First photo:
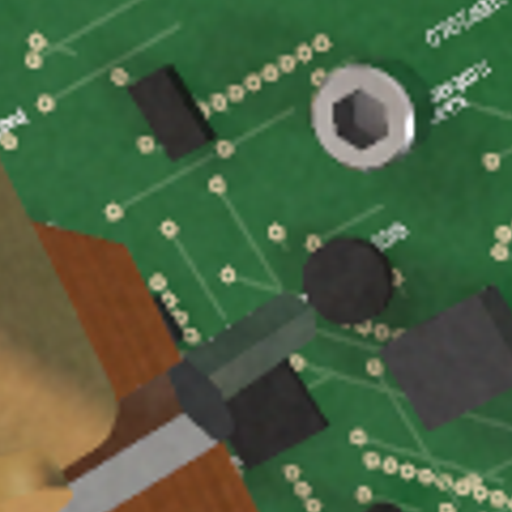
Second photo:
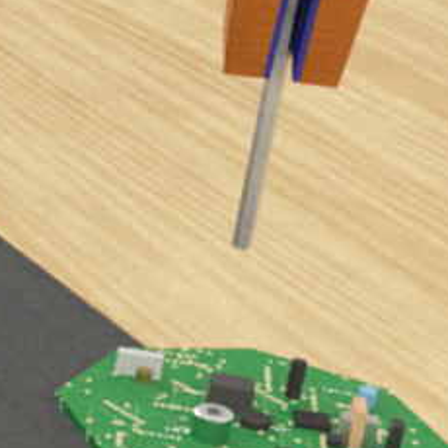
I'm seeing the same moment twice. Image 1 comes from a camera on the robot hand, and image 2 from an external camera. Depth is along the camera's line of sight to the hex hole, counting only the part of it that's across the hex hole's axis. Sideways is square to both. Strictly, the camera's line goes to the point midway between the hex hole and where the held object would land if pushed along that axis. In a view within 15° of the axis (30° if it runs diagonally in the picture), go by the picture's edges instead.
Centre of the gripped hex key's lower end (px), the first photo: (289, 320)
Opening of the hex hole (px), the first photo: (360, 119)
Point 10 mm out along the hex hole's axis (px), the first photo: (318, 139)
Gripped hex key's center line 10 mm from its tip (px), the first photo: (235, 356)
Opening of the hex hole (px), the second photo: (214, 411)
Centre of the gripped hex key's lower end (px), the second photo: (241, 247)
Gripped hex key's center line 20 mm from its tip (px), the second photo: (259, 154)
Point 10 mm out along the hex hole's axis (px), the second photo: (223, 367)
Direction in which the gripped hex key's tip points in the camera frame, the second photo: [-0.11, 0.90, 0.42]
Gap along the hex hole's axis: 32.8 mm
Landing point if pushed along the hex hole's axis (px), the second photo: (212, 393)
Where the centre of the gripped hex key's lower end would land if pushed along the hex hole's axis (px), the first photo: (429, 227)
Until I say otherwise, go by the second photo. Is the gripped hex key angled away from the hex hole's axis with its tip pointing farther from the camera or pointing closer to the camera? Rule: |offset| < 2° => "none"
none
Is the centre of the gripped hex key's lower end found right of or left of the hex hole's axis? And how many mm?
1.0 mm left
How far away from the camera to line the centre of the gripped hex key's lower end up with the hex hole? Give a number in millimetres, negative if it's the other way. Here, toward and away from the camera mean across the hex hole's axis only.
-9.6
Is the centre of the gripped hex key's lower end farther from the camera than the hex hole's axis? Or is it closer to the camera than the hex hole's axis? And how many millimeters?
9.6 mm farther
